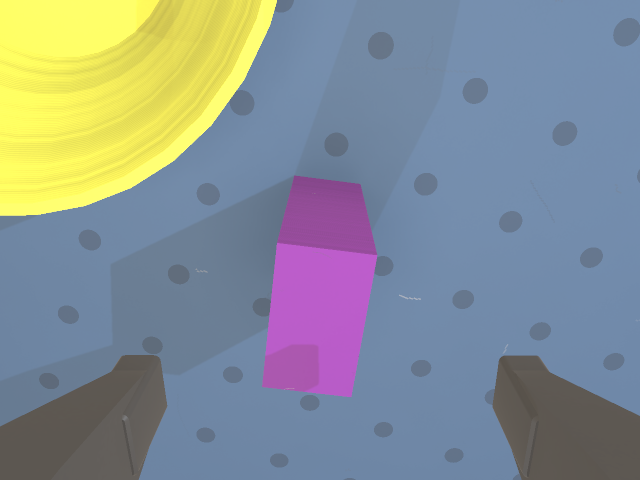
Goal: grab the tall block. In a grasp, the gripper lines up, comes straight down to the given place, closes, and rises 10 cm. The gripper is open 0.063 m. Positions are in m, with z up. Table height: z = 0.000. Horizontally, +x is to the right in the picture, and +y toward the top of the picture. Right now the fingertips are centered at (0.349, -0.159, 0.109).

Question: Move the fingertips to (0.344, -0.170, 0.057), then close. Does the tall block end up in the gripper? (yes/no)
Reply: yes

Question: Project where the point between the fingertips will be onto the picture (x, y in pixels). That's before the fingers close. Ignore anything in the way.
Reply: (311, 303)

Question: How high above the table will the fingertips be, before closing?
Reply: 0.057 m
